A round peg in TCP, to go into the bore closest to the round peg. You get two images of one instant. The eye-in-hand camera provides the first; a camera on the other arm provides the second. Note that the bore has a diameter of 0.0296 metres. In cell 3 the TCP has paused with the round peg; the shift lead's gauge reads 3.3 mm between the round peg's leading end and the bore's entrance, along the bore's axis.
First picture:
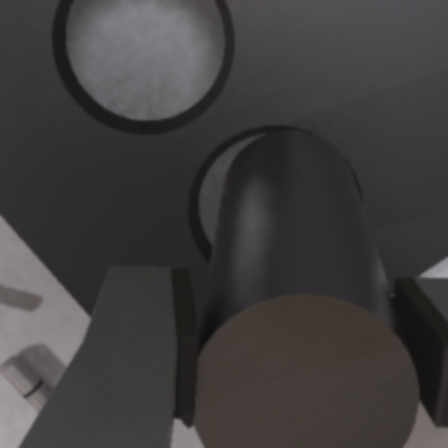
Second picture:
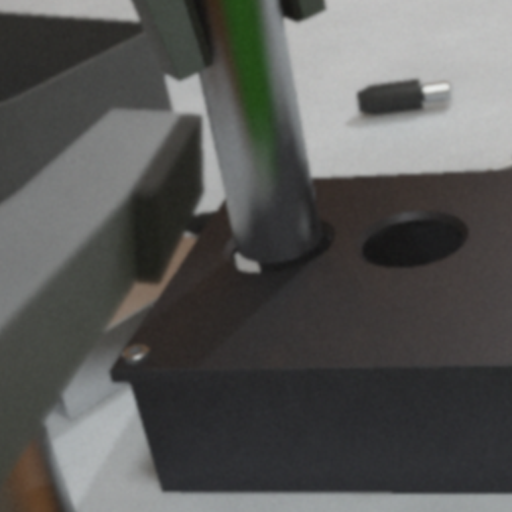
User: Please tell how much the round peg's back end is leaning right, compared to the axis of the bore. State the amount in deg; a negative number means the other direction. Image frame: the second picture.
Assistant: 1
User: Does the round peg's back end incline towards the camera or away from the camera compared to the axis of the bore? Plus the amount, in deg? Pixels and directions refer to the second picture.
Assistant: 1° towards
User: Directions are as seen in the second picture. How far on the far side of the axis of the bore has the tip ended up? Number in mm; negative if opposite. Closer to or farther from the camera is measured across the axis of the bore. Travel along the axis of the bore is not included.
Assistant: -5
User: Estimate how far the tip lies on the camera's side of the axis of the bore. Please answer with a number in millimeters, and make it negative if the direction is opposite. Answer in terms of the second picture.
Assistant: 5
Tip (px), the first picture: (288, 195)
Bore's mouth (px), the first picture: (274, 211)
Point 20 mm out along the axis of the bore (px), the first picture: (275, 246)
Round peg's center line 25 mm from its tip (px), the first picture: (291, 235)
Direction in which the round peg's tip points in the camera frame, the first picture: [0.08, -0.38, 0.92]
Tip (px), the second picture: (279, 240)
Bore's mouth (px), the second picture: (279, 242)
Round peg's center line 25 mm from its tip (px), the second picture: (264, 163)
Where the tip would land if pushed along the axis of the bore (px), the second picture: (281, 250)
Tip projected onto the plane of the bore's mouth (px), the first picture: (288, 190)
